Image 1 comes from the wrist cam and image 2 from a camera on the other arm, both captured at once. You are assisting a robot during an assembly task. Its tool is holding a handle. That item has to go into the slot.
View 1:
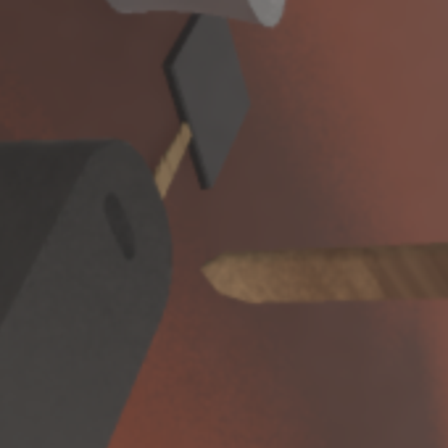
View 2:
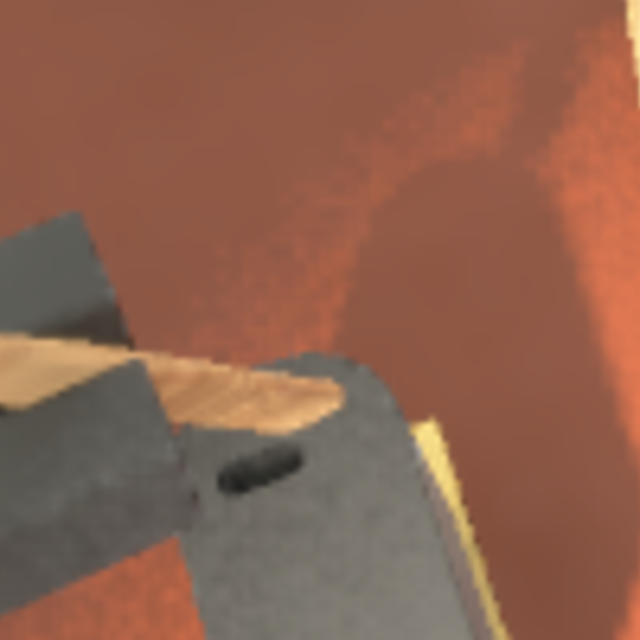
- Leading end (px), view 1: (213, 278)
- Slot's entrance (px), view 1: (120, 226)
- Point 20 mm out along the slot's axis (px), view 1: (279, 224)
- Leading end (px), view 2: (321, 409)
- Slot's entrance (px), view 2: (261, 468)
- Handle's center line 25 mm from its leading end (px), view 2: (228, 397)
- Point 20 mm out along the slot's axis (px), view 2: (217, 403)
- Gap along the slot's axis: 9.1 mm
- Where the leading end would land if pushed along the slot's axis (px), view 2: (338, 439)
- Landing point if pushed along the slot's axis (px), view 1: (144, 278)
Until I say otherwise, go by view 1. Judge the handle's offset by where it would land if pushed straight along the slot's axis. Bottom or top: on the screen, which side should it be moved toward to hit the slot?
top
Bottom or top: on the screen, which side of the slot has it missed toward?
bottom
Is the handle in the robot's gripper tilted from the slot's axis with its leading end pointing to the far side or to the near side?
Far side
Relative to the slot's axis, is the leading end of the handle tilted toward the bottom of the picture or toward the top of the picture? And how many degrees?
1° down
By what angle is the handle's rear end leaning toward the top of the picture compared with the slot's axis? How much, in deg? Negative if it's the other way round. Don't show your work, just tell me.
1
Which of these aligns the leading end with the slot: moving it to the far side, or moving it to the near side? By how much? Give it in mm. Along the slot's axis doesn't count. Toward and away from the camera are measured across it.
5.8 mm to the near side
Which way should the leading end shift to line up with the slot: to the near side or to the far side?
Near side
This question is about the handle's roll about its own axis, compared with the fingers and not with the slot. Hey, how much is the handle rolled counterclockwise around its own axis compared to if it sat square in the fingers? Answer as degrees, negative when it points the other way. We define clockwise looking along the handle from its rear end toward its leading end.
-6
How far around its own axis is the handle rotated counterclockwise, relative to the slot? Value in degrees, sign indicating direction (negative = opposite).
4
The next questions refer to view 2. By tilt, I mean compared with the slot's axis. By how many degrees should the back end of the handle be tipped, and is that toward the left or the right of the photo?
7°, toward the right.
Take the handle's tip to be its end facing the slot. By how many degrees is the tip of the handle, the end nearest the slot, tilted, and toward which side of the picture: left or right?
7° to the right
